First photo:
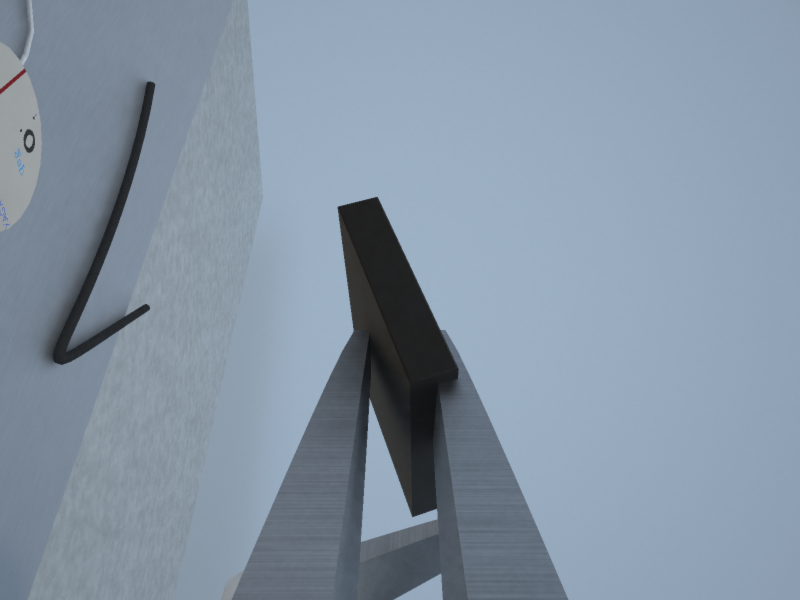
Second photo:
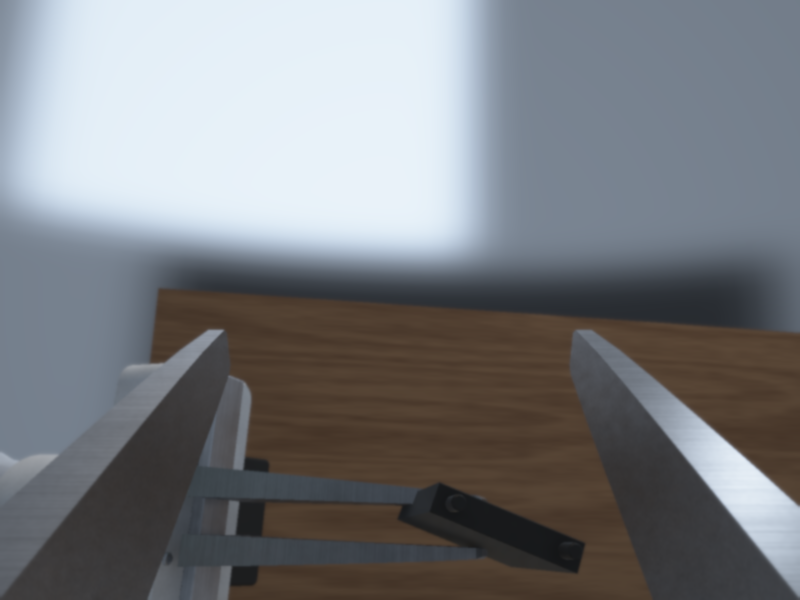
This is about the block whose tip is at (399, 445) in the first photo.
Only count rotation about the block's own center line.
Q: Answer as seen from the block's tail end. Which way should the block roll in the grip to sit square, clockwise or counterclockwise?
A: clockwise
